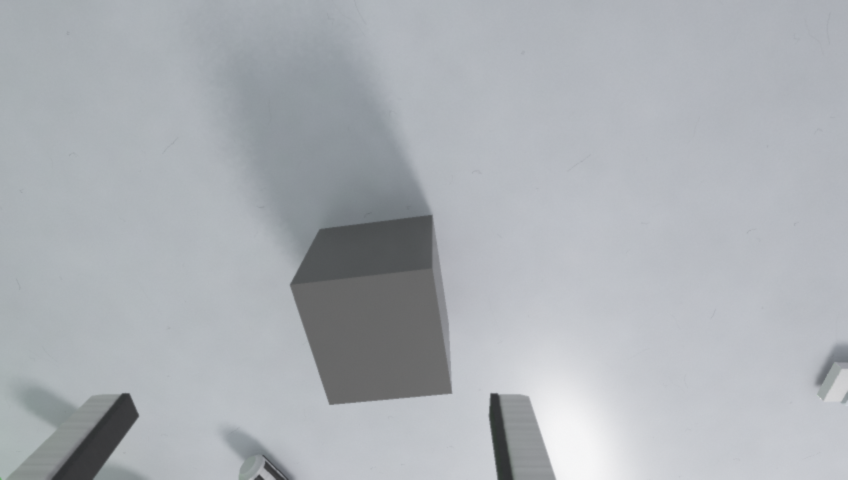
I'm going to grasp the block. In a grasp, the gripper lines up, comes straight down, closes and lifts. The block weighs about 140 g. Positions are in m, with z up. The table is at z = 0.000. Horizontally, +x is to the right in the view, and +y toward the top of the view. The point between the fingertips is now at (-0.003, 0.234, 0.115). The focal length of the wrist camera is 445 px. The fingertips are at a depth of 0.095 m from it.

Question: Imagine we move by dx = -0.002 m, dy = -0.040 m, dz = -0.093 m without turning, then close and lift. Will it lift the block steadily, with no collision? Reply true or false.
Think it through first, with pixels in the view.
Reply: Open fingertips: (281, 307) and (453, 306)
Their height above the table: 0.022 m
Way in: clear.
The fingers overlap it by 0.026 m from their tips.
Width at the pads: 0.052 m
Once gripped, the pads press on it about 5° from head-on.
Weight: about 140 g
Center of mass: (382, 307), 0.002 m horizontally from the middle of where it's gripped
The pads can hold that.
Answer: true
